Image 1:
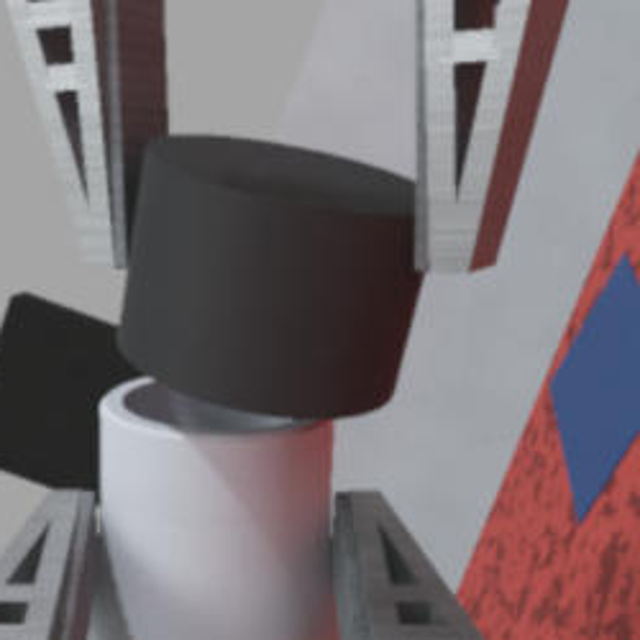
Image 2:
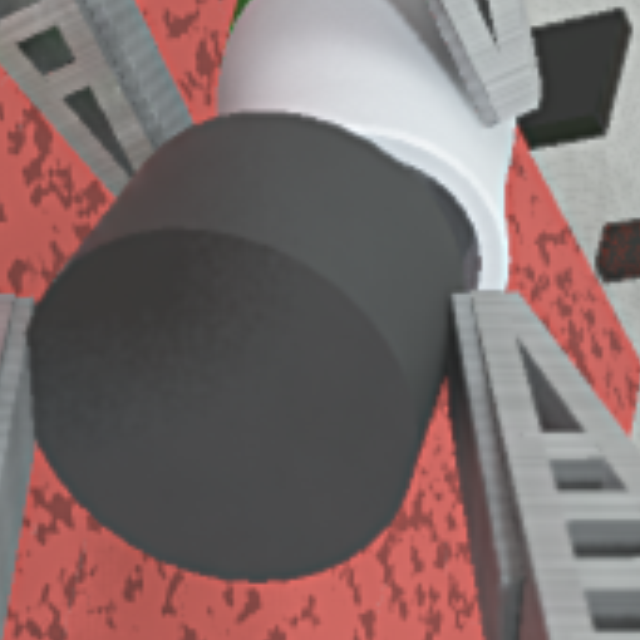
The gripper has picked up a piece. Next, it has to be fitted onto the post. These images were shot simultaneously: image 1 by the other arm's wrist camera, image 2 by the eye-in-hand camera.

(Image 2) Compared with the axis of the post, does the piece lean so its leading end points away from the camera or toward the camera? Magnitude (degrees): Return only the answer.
0°
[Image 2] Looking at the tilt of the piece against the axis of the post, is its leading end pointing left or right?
Right
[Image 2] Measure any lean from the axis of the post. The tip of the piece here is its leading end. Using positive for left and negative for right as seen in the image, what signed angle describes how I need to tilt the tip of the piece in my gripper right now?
11°
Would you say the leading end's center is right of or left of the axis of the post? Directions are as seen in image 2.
Left
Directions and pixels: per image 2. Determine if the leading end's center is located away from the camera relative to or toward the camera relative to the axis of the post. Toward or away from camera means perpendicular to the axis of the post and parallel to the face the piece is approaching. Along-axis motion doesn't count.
Toward
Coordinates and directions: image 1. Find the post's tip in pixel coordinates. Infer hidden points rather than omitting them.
(218, 400)
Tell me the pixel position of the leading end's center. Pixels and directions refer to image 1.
(256, 360)
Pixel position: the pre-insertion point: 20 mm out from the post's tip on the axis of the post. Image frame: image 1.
(220, 268)
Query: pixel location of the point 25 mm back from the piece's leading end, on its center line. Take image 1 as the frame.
(291, 189)
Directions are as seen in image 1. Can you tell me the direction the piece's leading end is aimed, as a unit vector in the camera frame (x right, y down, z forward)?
[-0.18, 0.91, 0.38]
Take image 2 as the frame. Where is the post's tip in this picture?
(355, 263)
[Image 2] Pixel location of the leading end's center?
(285, 274)
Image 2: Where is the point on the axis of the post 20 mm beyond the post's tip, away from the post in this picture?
(349, 361)
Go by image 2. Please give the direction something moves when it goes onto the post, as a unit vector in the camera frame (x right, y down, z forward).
[0.10, -0.42, 0.90]
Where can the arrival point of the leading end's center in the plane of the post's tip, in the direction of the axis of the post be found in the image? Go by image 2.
(290, 240)
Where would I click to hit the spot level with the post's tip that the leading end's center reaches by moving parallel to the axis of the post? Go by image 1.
(255, 412)
